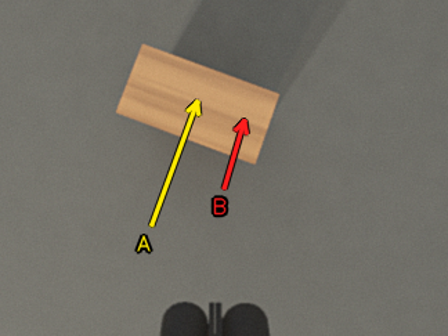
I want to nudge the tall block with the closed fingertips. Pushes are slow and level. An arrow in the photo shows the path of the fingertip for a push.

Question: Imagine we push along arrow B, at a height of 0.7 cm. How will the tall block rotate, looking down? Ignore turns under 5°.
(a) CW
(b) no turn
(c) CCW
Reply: c
